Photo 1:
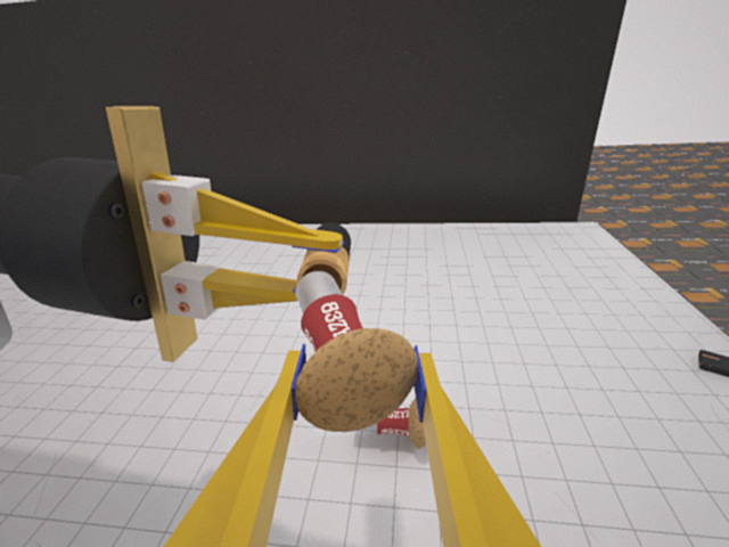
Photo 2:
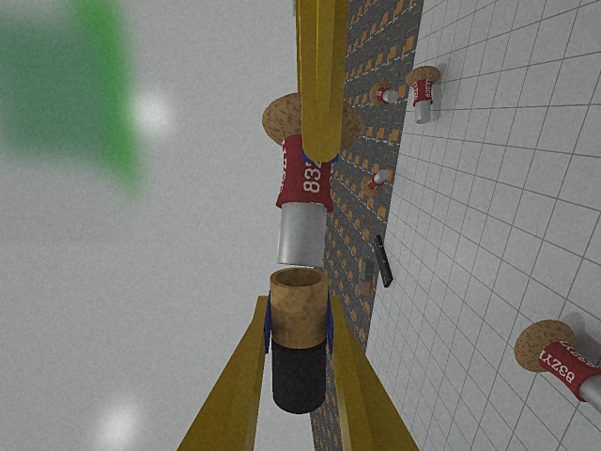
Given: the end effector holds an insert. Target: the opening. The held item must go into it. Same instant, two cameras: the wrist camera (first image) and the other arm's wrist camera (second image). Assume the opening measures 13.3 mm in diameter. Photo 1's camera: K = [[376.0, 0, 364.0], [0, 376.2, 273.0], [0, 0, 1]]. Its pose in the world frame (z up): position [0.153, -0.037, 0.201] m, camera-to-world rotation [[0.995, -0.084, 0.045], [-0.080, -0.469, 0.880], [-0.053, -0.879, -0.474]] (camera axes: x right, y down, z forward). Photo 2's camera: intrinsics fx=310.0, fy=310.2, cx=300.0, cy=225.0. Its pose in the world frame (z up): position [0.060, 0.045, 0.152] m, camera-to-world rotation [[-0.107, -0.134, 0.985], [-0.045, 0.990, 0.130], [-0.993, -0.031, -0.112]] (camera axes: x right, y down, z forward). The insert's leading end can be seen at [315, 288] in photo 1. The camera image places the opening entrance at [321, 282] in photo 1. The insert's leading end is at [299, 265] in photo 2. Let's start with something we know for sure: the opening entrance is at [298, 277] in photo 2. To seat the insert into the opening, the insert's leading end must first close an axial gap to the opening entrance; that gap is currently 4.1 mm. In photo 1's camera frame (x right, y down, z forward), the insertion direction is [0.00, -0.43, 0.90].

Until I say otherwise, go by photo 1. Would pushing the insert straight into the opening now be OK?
No. Tilt the insert's rear end 22 deg left, pivoting on its tip. Shift the insert 0.15 cm right. Then push it straight in.
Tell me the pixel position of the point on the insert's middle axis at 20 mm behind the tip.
[333, 327]
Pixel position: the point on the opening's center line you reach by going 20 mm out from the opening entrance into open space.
[314, 314]
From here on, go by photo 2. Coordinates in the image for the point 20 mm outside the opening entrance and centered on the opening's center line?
[298, 207]
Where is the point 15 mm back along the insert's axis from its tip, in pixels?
[304, 211]
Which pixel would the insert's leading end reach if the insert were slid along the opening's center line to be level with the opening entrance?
[299, 279]
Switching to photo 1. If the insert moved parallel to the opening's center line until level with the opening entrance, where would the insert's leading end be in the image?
[317, 282]
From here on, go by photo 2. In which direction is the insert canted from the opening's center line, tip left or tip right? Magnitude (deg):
left, 5 deg
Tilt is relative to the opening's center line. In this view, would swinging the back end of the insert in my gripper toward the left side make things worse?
No
